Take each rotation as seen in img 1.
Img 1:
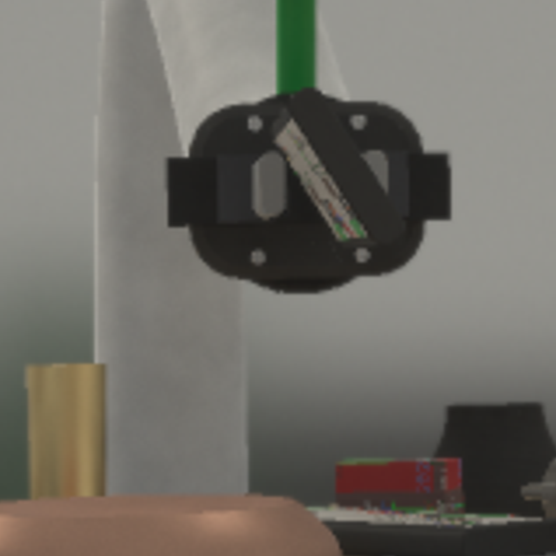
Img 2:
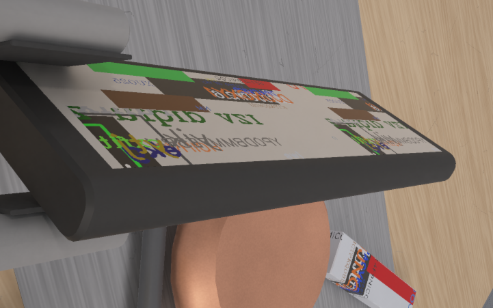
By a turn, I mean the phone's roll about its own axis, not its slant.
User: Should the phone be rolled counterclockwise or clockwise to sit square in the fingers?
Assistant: Clockwise
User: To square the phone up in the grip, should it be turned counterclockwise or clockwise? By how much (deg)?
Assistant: Clockwise, 31°
